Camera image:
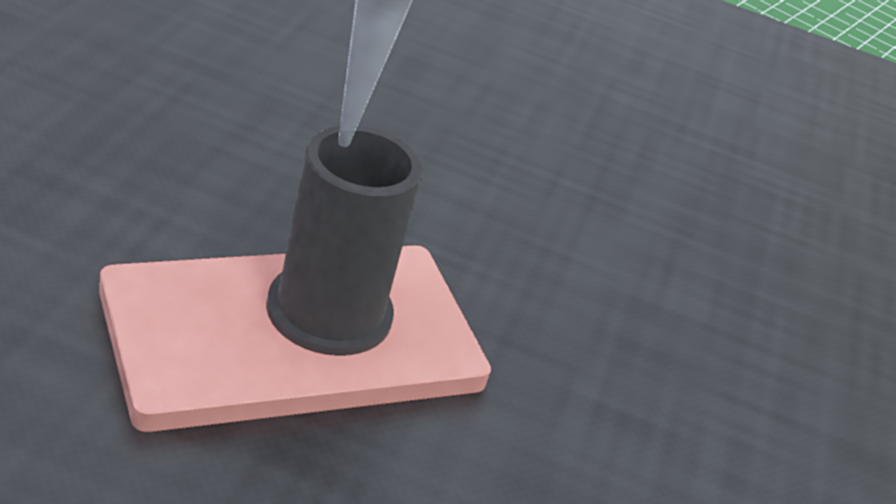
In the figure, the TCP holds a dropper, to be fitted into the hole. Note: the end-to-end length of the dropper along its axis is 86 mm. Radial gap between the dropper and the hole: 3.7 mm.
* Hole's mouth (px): (365, 158)
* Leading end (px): (343, 143)
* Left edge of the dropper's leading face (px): (338, 141)
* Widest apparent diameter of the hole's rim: 96 px
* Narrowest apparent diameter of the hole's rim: 53 px
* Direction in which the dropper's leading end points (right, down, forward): [-0.27, 0.75, 0.61]
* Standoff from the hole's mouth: 2.7 mm
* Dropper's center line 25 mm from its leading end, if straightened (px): (369, 24)
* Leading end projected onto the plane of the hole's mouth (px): (341, 155)
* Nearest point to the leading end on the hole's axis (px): (367, 146)

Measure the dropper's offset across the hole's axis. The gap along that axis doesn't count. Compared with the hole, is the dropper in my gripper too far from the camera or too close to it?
It's too close to the camera.

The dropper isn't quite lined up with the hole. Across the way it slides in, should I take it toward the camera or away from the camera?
away

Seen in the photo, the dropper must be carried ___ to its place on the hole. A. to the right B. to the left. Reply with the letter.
A

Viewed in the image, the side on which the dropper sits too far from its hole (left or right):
Left

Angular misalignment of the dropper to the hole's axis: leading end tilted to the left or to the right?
Left

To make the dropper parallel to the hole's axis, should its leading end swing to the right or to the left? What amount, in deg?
Right, 2.7°

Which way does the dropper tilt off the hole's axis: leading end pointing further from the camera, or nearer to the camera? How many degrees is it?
Further, 0.5°
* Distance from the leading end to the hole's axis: 4.5 mm
